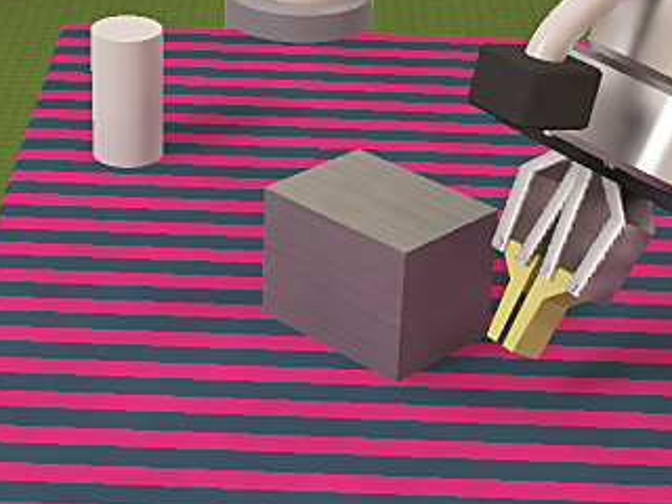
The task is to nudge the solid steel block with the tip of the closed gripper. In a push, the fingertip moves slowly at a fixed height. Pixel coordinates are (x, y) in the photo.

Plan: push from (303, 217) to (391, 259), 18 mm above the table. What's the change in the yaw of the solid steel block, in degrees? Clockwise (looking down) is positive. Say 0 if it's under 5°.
43
